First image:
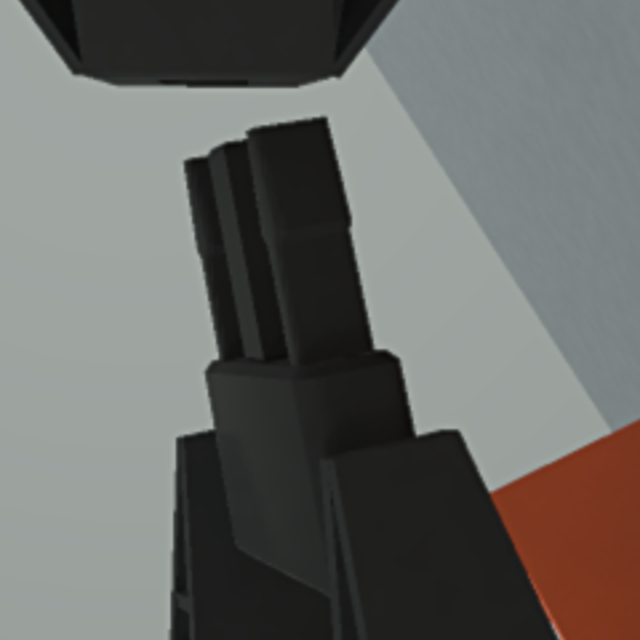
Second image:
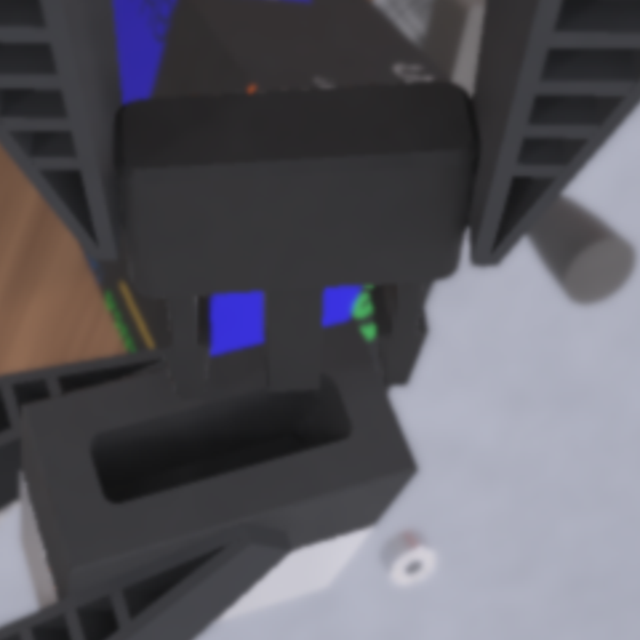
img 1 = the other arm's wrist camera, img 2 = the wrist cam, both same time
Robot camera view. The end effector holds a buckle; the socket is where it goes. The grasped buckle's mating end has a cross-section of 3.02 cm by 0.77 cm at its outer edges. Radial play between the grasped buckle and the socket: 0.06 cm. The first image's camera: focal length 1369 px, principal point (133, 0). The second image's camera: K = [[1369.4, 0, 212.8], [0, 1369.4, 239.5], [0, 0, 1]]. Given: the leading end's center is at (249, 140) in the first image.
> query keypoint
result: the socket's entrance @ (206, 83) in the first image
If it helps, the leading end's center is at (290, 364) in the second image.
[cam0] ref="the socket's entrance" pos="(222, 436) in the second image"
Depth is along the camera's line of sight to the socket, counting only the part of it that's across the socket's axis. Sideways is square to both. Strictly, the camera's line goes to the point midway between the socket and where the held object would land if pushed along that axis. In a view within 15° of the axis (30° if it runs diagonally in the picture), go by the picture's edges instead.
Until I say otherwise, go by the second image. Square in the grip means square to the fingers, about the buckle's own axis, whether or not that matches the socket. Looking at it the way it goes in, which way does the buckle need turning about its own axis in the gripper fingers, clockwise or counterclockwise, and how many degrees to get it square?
6° clockwise

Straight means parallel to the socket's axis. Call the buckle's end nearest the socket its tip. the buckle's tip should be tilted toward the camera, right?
no

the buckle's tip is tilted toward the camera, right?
yes

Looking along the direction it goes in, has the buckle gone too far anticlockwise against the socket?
No

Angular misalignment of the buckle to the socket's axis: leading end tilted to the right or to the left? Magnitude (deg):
Right, 12°

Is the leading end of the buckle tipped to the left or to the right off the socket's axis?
Right

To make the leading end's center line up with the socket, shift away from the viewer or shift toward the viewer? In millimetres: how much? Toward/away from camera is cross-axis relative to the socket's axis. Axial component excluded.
Toward, 9.4 mm
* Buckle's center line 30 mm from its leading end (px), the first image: (306, 435)
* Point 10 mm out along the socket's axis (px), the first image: (206, 186)
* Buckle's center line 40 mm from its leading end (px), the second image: (295, 141)
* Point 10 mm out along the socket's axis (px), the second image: (234, 405)
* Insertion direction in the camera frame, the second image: [-0.13, 0.48, 0.87]
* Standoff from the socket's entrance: 5.7 mm
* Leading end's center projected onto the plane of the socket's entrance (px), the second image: (282, 383)
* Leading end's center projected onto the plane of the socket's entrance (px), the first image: (249, 85)
